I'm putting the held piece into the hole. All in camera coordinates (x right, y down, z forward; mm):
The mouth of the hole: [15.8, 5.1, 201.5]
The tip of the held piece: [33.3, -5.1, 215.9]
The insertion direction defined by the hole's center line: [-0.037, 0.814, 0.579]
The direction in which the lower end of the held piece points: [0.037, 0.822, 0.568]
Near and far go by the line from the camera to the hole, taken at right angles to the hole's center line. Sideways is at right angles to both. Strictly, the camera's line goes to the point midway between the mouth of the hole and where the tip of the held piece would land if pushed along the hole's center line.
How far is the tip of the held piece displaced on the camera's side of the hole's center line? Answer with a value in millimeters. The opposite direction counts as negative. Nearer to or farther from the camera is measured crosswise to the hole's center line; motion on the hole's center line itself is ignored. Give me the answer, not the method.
-20.3

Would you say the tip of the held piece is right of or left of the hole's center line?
right

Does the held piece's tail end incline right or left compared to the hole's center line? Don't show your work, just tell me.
left
